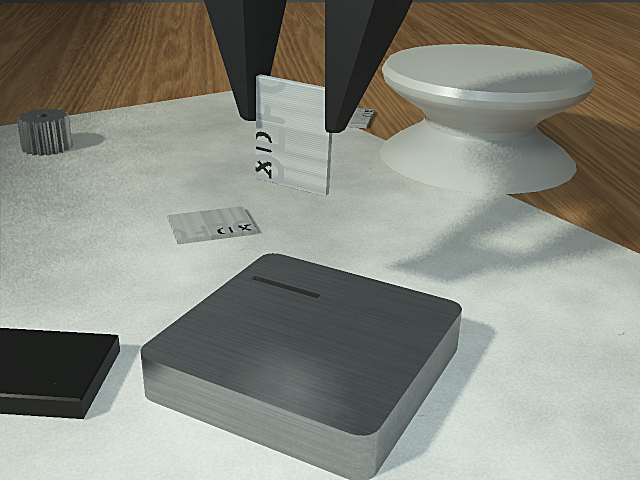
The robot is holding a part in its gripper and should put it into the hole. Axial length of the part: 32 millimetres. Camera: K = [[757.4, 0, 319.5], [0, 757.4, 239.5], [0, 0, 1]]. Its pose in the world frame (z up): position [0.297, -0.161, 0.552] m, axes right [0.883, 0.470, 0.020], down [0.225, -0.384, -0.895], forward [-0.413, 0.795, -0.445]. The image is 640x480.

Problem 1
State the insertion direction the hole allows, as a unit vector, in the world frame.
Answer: [0.00, 0.00, -1.00]

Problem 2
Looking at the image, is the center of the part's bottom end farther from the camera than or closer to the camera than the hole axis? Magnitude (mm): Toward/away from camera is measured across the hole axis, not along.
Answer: 3.5 mm farther

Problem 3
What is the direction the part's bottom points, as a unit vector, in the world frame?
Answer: [-0.04, 0.02, -1.00]

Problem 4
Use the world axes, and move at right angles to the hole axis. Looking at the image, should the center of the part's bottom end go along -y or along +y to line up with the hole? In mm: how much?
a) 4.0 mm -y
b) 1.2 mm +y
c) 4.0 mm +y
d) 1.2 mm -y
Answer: a

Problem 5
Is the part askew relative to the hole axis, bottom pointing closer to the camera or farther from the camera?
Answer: Farther

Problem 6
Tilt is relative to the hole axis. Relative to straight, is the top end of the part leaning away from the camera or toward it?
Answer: It leans 2 degrees toward the camera.

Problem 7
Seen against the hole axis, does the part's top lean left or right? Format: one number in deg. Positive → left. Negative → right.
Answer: -1

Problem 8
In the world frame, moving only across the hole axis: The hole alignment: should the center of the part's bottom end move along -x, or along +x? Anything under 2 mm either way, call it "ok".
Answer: ok

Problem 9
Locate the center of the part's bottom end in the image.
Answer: [291, 186]

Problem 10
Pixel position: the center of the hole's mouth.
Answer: [284, 286]

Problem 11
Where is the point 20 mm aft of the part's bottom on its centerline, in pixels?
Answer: [293, 123]

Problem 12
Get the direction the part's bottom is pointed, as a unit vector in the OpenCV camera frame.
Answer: [-0.05, 0.88, 0.47]

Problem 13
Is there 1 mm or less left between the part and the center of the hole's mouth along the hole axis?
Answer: No

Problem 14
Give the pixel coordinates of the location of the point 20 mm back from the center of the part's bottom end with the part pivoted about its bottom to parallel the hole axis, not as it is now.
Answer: [291, 122]

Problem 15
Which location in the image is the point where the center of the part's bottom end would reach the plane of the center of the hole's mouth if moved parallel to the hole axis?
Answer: [291, 281]
